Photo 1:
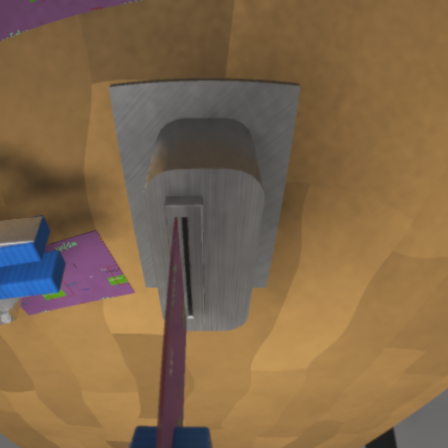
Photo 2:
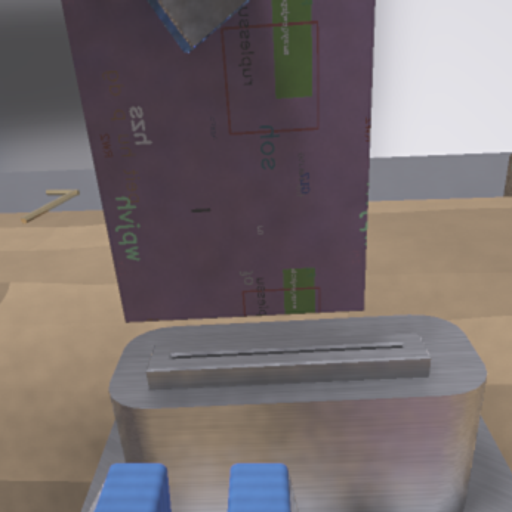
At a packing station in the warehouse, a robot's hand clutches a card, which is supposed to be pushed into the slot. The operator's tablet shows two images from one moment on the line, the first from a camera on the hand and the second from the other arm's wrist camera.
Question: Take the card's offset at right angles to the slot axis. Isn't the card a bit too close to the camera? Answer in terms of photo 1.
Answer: Yes

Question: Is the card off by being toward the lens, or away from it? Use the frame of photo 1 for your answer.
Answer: Toward the lens, 9 mm.

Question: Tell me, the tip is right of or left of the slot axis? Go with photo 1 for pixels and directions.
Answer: left

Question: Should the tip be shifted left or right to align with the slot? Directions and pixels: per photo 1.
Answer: right

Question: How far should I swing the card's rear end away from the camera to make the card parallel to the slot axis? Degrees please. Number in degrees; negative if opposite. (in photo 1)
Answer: 0
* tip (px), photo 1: [181, 278]
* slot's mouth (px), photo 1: [187, 274]
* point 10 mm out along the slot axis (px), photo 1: [186, 295]
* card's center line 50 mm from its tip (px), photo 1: [174, 419]
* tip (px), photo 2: [244, 316]
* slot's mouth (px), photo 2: [286, 350]
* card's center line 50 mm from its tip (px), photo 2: [224, 71]
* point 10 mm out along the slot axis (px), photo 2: [284, 312]
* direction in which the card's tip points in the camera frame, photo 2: [0.06, 0.86, 0.51]
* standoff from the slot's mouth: 10 mm
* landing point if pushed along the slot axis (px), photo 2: [247, 355]
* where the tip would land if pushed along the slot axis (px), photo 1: [182, 257]

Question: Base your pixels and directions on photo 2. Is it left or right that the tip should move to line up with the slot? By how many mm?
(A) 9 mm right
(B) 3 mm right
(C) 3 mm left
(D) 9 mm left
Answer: A

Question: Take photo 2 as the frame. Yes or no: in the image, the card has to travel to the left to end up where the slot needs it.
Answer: No
